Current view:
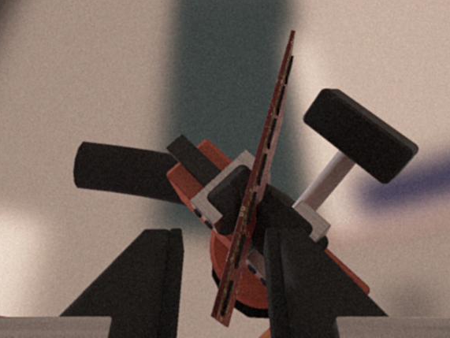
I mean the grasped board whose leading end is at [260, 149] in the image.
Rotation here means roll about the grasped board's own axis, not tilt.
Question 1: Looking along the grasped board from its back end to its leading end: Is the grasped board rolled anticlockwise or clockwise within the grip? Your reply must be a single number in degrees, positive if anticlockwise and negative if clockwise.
-30

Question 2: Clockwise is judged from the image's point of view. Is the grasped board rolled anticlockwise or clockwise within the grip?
Anticlockwise
